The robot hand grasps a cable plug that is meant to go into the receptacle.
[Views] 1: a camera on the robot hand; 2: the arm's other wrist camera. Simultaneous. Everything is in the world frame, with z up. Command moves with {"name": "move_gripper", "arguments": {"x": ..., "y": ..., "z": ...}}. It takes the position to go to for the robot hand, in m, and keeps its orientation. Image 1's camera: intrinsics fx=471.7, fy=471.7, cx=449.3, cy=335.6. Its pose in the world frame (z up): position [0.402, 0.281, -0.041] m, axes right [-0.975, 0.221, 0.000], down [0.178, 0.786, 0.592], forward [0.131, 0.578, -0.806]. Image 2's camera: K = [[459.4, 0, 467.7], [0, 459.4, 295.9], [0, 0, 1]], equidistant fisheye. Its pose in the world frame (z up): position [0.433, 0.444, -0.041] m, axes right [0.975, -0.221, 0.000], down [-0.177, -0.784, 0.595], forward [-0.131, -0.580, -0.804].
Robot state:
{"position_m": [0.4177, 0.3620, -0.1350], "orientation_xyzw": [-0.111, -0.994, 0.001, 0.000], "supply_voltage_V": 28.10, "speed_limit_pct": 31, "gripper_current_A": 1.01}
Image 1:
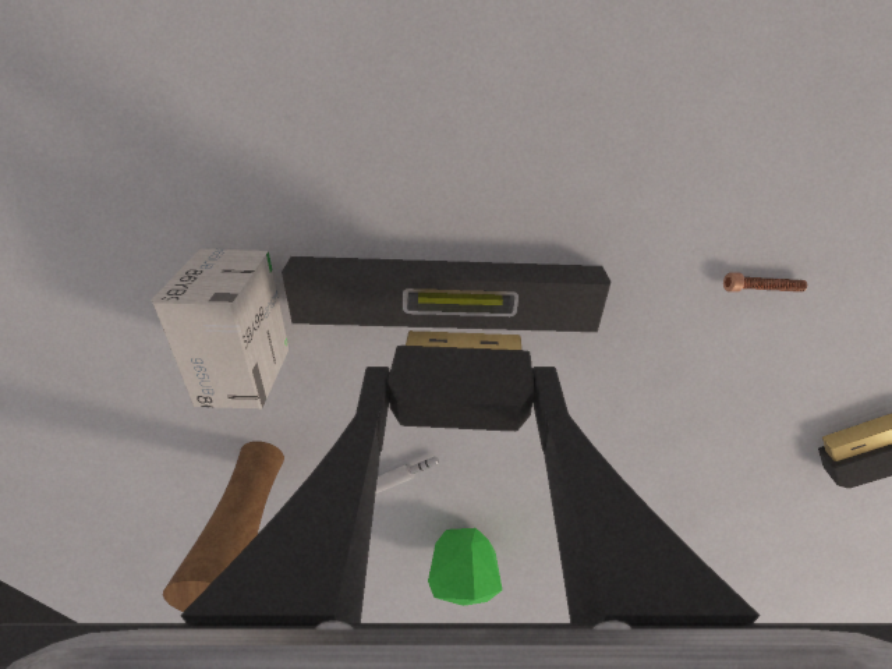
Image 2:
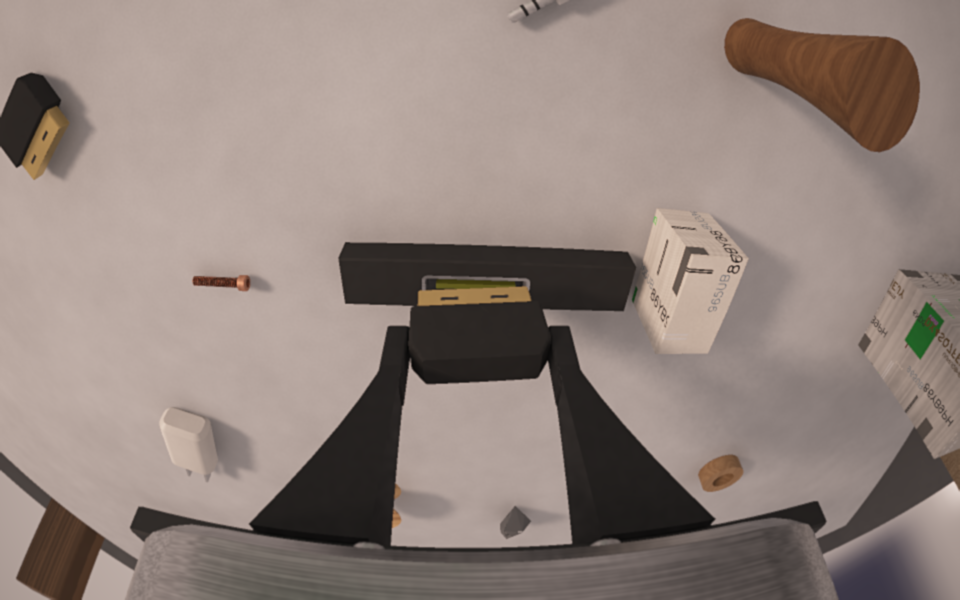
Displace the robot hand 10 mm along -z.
{"name": "move_gripper", "arguments": {"x": 0.4177, "y": 0.3620, "z": -0.1450}}
